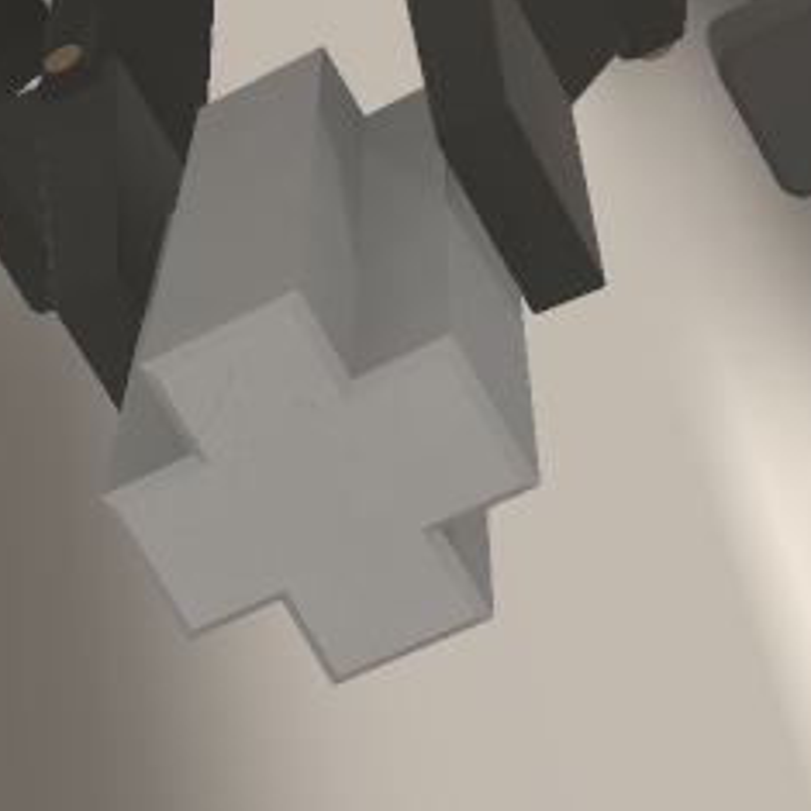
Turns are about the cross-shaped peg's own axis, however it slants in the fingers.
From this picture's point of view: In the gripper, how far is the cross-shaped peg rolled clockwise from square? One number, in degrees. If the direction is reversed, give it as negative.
-3.1
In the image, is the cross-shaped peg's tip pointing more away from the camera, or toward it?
Toward
